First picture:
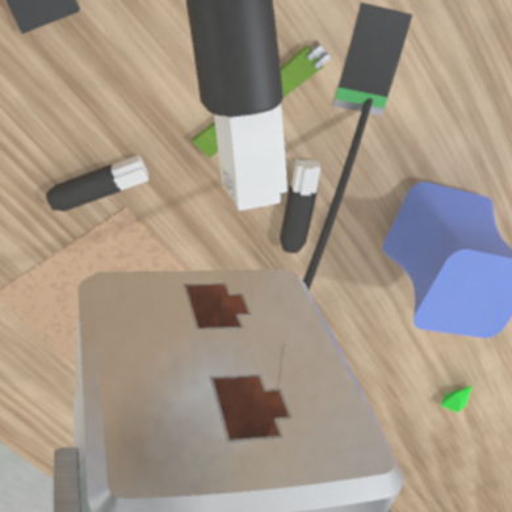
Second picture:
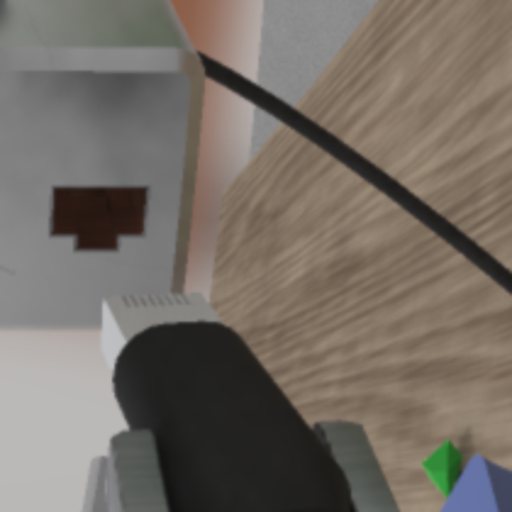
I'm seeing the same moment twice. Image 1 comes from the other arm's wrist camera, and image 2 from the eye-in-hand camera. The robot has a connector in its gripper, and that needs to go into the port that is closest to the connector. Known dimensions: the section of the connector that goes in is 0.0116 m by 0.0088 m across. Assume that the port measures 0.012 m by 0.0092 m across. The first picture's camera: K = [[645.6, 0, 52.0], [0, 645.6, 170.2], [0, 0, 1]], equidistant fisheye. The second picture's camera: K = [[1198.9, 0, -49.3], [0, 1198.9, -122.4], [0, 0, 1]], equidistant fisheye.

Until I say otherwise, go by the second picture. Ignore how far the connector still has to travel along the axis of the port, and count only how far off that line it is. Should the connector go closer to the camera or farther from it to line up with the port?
Closer
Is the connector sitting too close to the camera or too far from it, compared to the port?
Too far
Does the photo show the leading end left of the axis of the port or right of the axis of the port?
Right
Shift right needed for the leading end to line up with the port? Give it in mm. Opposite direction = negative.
-3
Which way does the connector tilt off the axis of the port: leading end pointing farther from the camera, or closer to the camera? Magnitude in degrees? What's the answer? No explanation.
Farther, 10°
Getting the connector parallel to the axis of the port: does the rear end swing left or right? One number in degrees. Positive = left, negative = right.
+7
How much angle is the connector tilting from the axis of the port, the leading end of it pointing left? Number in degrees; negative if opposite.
+7
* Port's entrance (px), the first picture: [212, 305]
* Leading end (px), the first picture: [249, 192]
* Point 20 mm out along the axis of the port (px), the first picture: [228, 197]
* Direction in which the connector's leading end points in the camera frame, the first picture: [0.19, 0.92, 0.34]
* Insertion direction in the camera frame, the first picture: [0.00, 0.91, 0.42]
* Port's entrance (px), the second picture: [99, 211]
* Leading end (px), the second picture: [150, 320]
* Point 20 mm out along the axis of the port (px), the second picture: [115, 292]
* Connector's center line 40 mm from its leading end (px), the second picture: [246, 482]
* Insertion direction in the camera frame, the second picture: [0.02, -0.21, 0.98]
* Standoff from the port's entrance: 18 mm
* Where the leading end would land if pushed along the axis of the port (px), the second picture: [131, 244]
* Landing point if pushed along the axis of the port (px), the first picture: [234, 288]
